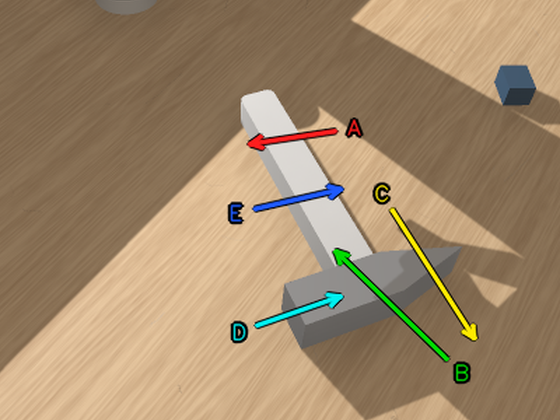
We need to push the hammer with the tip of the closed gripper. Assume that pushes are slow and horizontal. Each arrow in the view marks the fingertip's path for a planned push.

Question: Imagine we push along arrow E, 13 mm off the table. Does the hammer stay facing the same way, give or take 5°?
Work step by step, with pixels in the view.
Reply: The push goes from (255, 208) to (340, 189).
In the view, it goes mostly right.
The center of mass is at (355, 281).
The push's line passes above the center of mass.
Pushing right, above the center of mass, turns it clockwise.
Answer: No.
